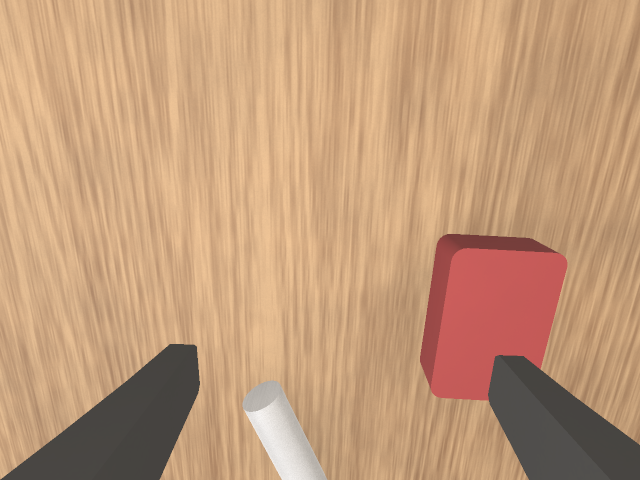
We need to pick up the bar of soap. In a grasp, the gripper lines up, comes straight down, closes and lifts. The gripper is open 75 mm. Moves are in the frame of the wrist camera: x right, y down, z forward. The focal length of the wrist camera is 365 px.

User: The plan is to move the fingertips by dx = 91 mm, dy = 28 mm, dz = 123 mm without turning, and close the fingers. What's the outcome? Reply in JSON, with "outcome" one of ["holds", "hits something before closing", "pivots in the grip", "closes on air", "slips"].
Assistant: {"outcome": "holds"}

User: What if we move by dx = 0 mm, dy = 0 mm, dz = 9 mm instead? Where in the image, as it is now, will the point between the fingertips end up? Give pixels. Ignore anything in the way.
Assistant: (341, 358)

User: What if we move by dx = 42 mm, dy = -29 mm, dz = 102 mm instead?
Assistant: (410, 247)
